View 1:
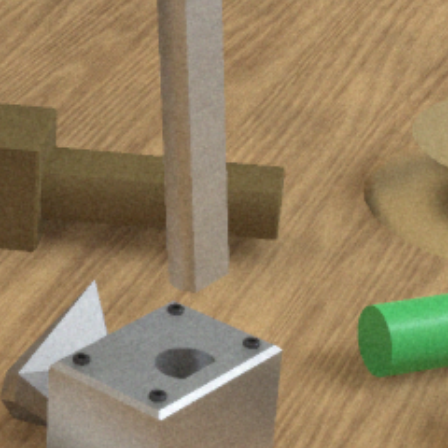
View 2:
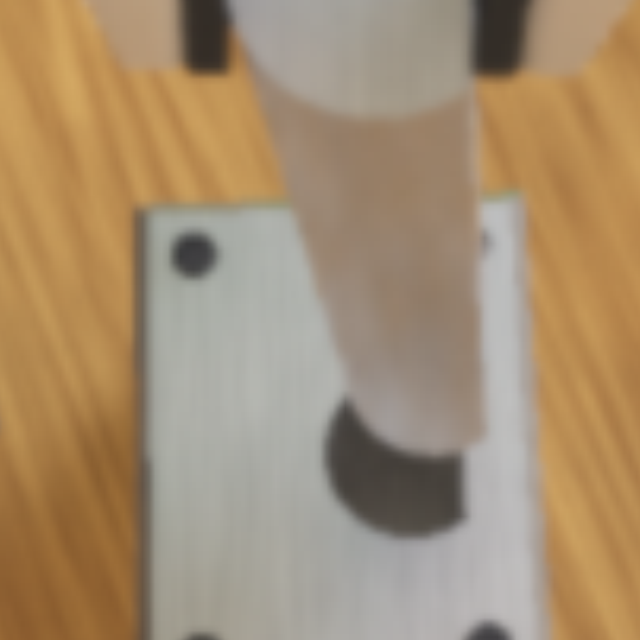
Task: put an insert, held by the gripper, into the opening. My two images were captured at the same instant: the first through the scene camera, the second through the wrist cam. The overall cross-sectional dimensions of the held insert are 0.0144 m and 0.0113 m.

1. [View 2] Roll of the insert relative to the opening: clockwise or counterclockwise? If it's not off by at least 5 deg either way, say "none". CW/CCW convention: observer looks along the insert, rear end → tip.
none
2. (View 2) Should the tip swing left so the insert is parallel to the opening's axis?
Yes
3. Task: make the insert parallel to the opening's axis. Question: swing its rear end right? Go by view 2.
Yes
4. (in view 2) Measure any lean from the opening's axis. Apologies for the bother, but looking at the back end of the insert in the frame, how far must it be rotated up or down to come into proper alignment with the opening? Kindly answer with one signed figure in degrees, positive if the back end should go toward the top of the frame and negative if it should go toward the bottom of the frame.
+5°
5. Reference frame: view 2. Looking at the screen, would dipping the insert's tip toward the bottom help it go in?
Yes
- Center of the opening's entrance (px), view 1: (185, 363)
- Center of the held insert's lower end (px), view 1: (199, 277)
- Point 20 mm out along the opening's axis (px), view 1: (190, 290)
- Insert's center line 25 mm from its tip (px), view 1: (196, 182)
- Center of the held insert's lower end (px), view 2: (434, 364)
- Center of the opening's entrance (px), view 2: (411, 451)
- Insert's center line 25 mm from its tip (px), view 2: (424, 295)
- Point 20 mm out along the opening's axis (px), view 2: (416, 390)
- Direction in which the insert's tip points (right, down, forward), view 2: [0.04, 0.27, 0.96]
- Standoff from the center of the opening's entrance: 23 mm
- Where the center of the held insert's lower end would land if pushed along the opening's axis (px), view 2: (427, 438)
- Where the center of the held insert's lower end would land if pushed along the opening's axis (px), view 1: (193, 363)
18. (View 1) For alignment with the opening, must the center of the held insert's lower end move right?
No
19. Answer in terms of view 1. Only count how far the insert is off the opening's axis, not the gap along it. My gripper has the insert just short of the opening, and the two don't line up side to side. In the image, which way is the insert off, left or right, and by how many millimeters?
Right, 2 mm
